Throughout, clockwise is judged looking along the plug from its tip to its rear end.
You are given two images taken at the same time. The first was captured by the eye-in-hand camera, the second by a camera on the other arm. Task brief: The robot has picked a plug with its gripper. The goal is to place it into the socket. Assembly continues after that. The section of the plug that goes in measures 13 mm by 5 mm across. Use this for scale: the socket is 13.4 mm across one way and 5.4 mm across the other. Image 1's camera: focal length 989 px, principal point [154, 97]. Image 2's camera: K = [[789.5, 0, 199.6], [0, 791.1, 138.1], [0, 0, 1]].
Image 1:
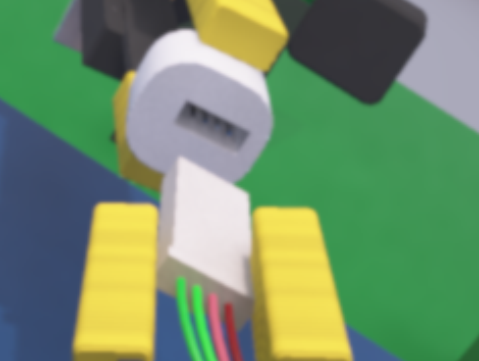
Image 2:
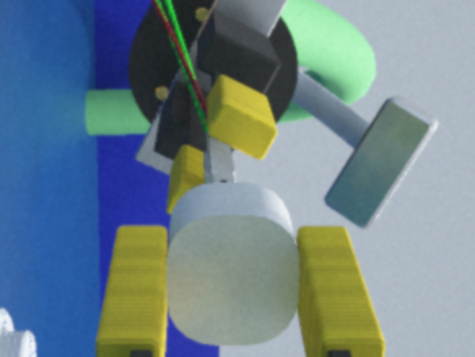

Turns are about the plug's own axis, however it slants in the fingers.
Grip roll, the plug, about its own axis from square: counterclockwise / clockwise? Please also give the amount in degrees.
counterclockwise, 30°
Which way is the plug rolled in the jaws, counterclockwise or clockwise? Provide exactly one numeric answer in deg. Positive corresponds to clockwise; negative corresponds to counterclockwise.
-30
